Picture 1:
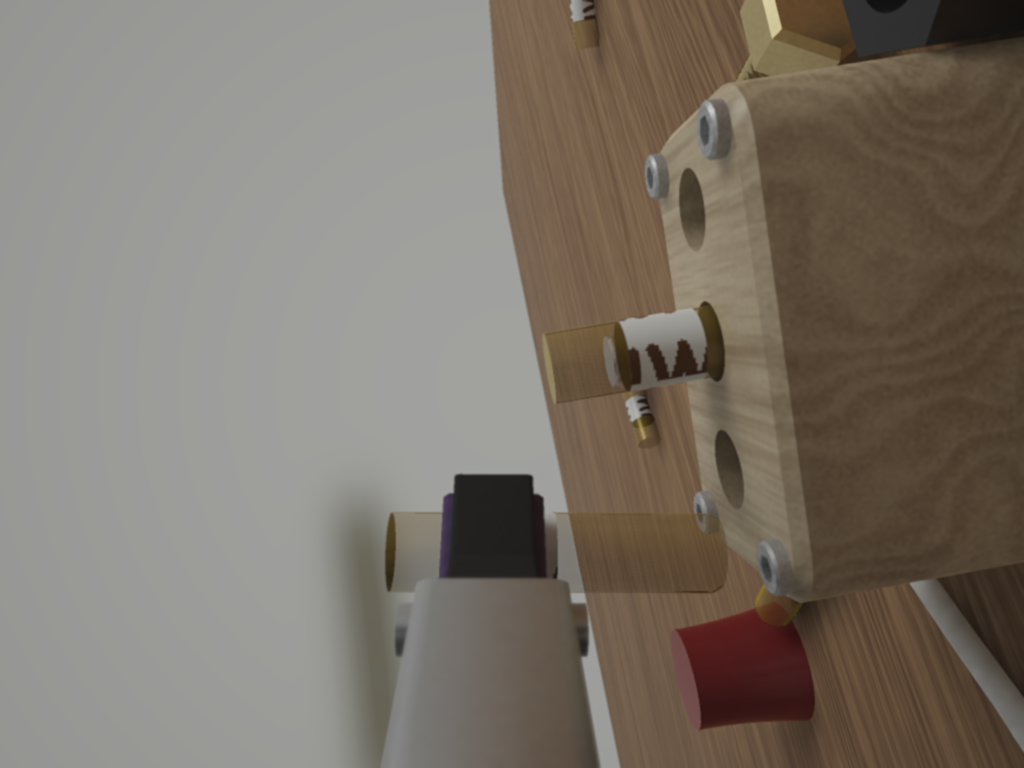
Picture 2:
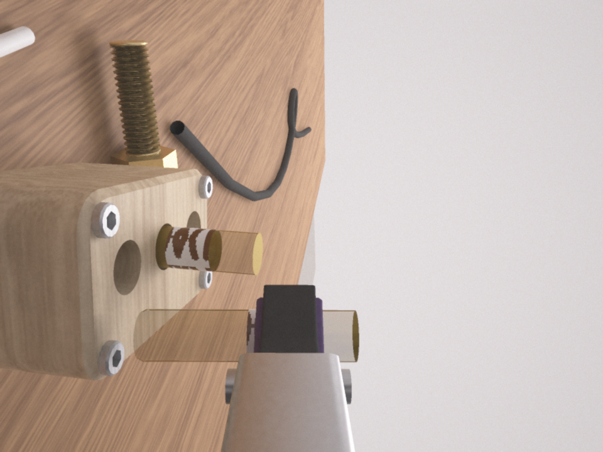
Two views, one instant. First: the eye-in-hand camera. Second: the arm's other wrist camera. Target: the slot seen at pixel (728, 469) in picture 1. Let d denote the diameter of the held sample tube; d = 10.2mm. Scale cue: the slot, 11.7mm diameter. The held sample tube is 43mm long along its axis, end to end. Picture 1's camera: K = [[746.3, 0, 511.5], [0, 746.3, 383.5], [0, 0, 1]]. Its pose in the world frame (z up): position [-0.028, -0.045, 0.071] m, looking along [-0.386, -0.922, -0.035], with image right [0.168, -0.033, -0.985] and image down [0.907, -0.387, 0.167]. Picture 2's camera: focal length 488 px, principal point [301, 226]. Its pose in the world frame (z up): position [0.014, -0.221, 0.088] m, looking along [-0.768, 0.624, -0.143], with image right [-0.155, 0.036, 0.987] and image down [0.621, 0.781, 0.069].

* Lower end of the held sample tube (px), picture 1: [717, 552]
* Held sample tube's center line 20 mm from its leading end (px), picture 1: [565, 552]
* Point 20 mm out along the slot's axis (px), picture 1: [593, 492]
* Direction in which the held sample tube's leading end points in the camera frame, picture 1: [1.00, 0.01, 0.02]
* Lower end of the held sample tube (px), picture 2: [140, 335]
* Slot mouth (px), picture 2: [128, 267]
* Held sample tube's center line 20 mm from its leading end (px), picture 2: [241, 335]
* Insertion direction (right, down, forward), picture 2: [-0.99, -0.07, 0.14]
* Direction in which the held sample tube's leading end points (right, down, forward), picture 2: [-1.00, -0.01, -0.02]
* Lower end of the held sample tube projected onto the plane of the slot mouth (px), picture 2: [109, 331]
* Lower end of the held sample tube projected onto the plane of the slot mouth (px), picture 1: [765, 544]
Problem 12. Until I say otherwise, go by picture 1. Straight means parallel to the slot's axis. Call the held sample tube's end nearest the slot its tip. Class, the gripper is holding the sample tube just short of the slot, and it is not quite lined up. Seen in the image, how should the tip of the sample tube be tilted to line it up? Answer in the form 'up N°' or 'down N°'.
up 10°
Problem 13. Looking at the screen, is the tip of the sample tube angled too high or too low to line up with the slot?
Too low
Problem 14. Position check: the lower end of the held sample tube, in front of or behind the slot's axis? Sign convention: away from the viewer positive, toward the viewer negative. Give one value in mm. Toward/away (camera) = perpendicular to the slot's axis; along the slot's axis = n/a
-8.3
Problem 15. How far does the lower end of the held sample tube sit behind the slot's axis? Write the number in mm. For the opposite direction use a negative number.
-8.3
